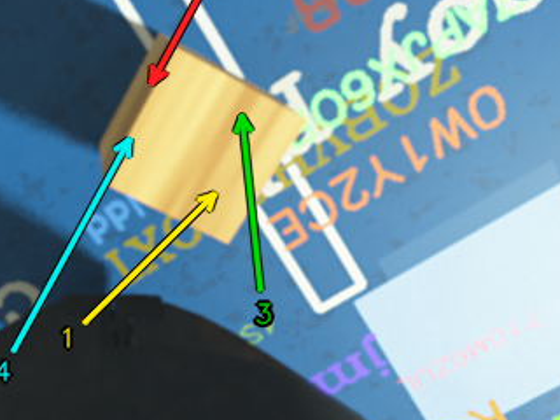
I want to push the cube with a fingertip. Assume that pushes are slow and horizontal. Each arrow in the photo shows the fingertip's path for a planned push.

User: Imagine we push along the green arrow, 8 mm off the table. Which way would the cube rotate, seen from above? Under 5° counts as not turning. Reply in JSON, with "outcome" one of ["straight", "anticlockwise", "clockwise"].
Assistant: {"outcome": "anticlockwise"}
